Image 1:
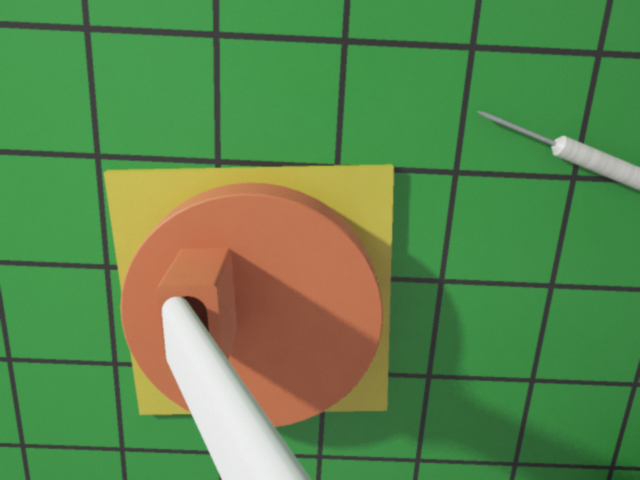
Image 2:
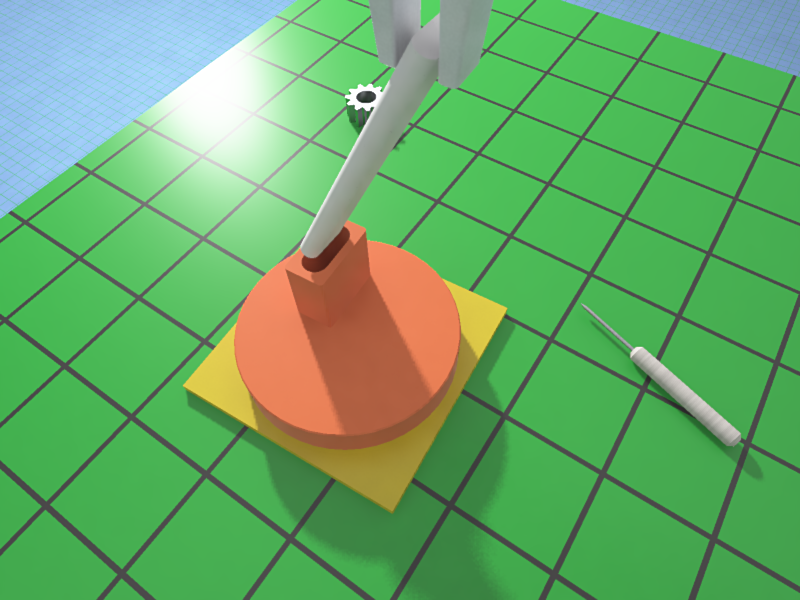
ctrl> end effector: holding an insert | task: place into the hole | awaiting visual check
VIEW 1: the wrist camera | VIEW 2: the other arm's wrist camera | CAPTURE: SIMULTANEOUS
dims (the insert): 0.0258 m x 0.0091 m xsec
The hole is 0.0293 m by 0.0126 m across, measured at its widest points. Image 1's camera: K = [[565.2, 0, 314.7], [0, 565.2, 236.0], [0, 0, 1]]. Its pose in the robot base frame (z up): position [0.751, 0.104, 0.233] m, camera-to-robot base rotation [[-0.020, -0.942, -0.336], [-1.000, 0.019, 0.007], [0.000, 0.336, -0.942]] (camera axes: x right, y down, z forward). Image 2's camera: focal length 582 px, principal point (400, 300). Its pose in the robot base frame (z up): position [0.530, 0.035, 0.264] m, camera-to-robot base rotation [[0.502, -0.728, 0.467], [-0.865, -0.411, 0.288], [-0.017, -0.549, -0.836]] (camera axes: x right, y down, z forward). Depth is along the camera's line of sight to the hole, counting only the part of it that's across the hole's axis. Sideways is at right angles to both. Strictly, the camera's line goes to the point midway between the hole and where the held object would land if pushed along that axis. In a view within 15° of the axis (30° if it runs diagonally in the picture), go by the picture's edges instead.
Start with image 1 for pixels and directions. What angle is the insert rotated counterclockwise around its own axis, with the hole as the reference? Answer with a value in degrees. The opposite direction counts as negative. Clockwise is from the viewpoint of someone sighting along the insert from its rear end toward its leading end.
-1
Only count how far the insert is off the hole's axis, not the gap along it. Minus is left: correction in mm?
4.4 mm
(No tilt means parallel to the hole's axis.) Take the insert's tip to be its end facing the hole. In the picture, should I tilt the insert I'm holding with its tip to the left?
No
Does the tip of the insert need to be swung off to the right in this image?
Yes.
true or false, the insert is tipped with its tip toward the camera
false
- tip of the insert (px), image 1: (177, 332)
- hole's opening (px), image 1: (191, 334)
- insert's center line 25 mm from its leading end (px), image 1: (194, 362)
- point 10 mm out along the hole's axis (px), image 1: (185, 349)
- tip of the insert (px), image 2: (321, 237)
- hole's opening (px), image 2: (326, 247)
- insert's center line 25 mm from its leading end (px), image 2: (338, 208)
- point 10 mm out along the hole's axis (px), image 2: (323, 233)
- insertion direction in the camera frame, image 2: [0.02, 0.55, 0.84]
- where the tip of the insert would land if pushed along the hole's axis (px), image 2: (322, 241)
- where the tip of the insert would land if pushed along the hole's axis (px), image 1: (179, 328)
